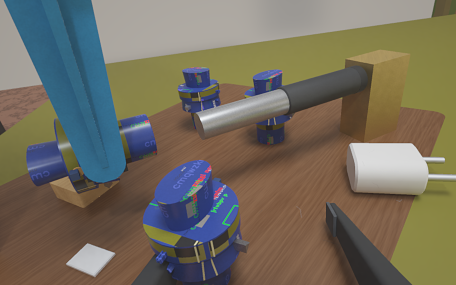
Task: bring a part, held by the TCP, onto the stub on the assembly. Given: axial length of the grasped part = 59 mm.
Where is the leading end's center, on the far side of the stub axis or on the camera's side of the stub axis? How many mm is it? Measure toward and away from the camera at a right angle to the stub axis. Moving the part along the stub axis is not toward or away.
Unclear from this view: somewhere between 8.0 mm to the camera's side and 3.0 mm to the far side. A closer look or another angle would help.
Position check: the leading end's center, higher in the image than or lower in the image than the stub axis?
Higher
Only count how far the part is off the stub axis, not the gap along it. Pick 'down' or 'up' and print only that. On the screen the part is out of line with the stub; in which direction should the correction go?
down
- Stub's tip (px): (199, 126)
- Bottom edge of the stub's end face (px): (203, 140)
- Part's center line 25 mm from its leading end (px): (105, 146)
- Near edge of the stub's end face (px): (202, 125)
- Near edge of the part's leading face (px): (153, 133)
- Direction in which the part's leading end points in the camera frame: [0.89, -0.27, 0.37]
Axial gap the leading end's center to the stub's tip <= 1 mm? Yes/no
No
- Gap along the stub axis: 29.6 mm
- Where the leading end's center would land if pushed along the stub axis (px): (198, 120)
